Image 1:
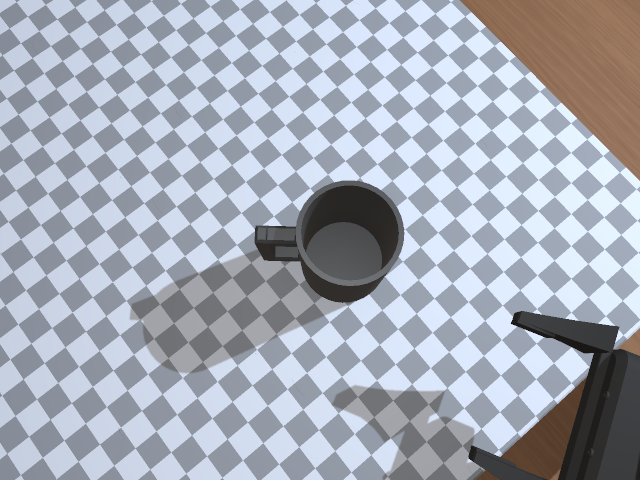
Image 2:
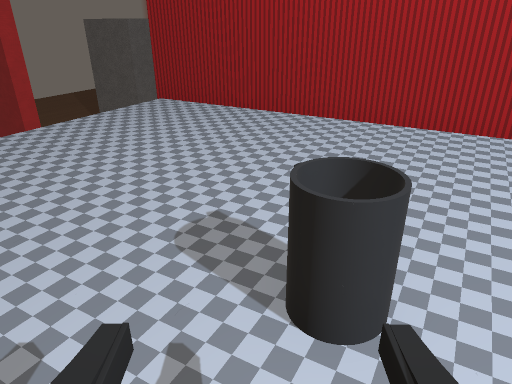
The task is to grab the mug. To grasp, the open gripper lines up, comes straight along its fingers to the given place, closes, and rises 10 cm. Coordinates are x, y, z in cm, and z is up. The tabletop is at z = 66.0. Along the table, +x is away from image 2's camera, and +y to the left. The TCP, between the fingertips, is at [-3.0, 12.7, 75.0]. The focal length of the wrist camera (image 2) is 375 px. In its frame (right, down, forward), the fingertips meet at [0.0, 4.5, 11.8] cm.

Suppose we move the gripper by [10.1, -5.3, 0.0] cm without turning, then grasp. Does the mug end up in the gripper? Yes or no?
Yes
